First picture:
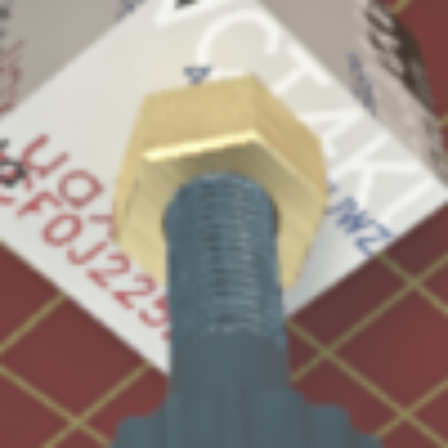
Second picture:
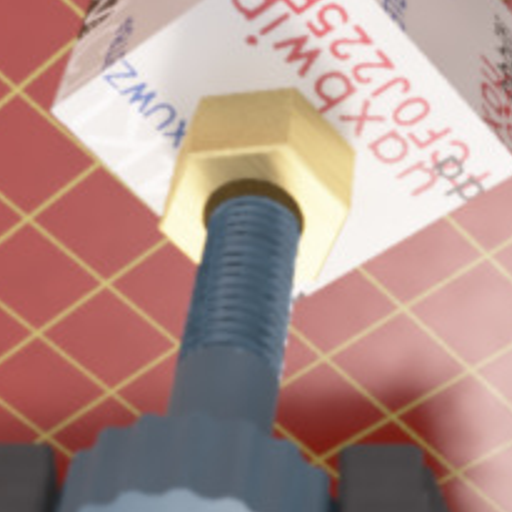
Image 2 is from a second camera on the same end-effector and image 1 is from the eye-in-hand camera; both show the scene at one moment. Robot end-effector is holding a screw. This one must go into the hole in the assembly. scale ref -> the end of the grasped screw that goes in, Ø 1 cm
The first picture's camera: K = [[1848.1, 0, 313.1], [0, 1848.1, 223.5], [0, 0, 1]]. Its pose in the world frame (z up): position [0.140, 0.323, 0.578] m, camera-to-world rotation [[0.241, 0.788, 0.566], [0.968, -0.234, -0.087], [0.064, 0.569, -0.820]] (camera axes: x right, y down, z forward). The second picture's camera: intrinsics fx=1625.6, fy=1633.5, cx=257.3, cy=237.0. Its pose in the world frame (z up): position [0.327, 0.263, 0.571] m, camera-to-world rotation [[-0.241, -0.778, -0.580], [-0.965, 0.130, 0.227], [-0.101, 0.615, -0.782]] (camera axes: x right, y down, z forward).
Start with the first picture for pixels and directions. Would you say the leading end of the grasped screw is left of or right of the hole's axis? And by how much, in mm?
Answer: 0 mm
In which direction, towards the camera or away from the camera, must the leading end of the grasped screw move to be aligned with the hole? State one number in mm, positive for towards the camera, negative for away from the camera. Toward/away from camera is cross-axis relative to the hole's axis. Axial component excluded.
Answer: -1
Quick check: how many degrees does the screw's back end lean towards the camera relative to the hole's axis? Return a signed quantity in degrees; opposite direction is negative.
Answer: 0.1
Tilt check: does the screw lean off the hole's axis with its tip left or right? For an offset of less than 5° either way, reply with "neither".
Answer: neither
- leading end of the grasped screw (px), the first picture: (219, 214)
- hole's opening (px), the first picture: (221, 224)
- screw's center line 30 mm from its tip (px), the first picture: (232, 435)
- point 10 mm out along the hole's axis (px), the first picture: (224, 291)
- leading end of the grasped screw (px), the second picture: (254, 232)
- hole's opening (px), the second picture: (253, 221)
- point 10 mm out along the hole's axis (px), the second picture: (242, 284)
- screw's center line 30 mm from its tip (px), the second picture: (215, 443)
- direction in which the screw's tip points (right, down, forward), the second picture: [0.11, -0.62, 0.78]
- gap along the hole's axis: 0 mm
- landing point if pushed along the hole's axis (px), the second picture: (254, 230)
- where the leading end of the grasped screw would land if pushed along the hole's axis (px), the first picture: (219, 213)
